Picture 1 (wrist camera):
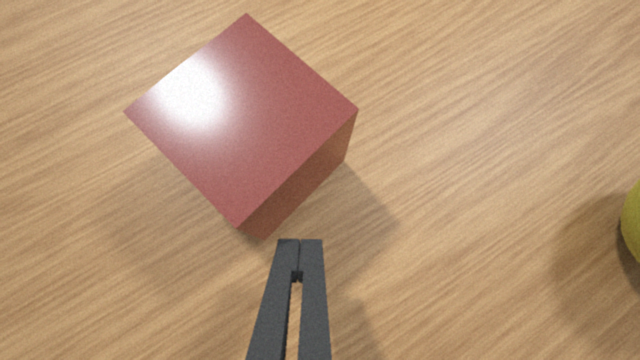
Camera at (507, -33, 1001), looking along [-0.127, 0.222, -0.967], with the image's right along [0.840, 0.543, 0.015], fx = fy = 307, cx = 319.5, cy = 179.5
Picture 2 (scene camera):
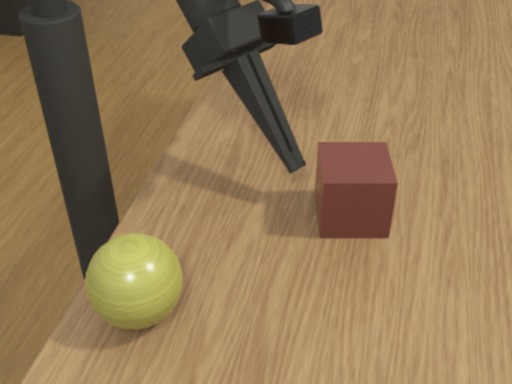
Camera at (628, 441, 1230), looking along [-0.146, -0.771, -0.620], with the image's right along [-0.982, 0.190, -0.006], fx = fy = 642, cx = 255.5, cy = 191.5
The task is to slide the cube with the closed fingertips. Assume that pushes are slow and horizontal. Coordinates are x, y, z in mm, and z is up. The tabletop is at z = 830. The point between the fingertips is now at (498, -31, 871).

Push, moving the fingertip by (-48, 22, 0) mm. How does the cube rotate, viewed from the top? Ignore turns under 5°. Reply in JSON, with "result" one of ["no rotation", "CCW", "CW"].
{"result": "CW"}

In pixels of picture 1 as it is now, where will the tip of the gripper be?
(239, 143)

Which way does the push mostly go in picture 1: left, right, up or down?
up

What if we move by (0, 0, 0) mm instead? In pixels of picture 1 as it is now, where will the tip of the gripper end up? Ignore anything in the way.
(300, 245)

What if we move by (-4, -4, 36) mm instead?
(276, 243)

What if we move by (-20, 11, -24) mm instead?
(281, 207)

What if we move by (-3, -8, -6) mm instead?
(284, 258)

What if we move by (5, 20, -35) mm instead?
(331, 221)

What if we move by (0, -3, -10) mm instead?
(297, 252)
